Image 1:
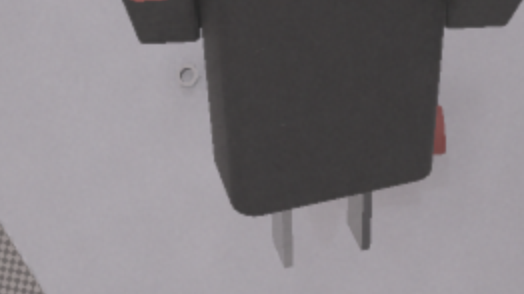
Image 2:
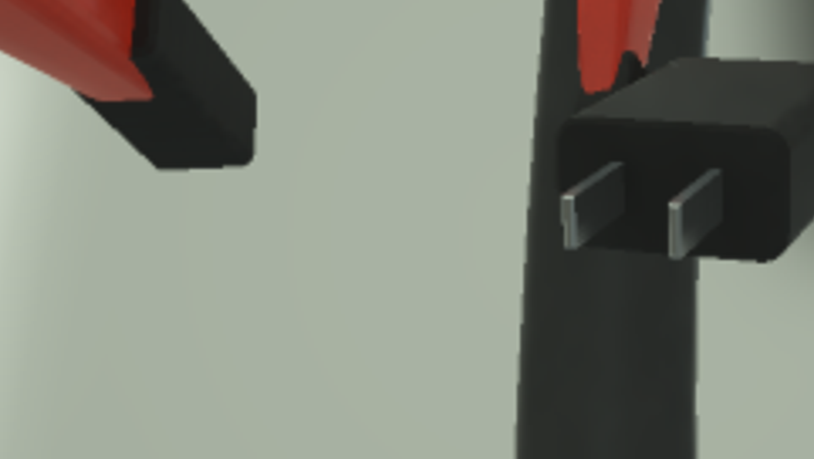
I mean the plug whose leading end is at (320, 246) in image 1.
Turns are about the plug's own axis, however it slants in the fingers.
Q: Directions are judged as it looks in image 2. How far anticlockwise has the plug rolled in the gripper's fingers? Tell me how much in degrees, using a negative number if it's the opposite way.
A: -15
